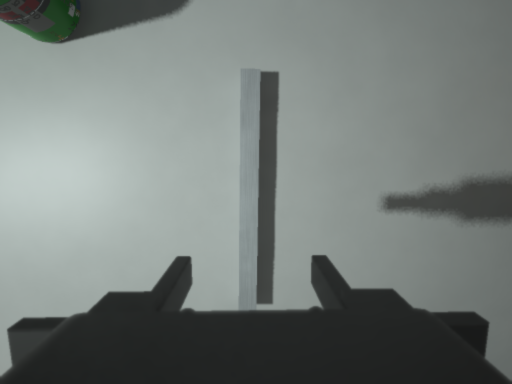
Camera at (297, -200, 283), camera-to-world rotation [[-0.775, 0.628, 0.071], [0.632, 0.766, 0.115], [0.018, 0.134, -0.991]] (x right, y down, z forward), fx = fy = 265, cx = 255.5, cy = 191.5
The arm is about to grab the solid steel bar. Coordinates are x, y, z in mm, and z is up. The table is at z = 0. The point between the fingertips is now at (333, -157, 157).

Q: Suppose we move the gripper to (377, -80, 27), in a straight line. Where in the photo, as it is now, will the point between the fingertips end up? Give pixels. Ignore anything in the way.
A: (265, 296)

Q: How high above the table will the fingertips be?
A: 27 mm

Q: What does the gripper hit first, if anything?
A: Nothing
